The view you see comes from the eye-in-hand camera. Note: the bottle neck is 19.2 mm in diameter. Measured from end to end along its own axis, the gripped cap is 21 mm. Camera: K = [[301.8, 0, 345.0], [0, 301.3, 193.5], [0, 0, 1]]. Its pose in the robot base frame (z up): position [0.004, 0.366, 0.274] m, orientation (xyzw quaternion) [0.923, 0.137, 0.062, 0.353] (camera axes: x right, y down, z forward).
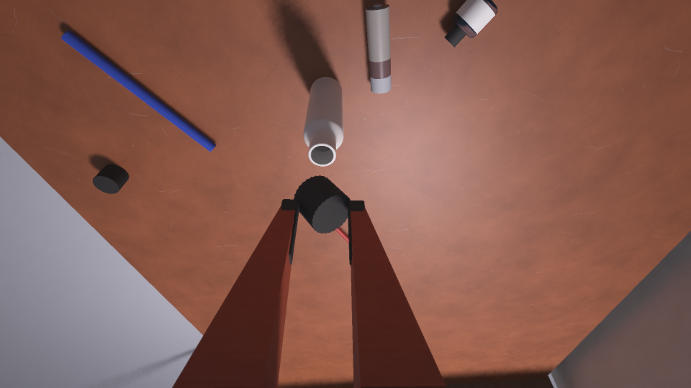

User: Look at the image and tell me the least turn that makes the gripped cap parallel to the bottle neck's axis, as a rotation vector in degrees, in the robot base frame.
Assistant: [13, -31, 0]
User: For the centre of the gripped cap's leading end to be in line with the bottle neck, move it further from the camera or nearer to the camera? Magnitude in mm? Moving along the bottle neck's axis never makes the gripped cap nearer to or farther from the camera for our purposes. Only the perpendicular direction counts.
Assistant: 0 mm
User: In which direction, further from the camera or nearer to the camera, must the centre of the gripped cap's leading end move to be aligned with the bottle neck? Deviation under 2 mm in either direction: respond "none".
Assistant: none
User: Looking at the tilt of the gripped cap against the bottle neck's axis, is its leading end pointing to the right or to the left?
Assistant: Left
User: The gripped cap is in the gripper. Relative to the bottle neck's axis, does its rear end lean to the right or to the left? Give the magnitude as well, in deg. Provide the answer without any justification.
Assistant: Right, 33°
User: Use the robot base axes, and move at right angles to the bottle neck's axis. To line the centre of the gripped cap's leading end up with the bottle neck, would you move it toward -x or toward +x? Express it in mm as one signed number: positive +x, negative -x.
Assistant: 4
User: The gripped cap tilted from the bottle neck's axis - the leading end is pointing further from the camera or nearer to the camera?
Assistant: Further
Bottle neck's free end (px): (322, 155)
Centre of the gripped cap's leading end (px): (313, 194)
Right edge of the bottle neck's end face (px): (336, 156)
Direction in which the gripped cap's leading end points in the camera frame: [-0.57, -0.52, 0.64]
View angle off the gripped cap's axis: 46°
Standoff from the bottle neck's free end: 41 mm
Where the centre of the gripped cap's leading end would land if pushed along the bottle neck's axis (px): (317, 154)
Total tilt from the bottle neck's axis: 34°
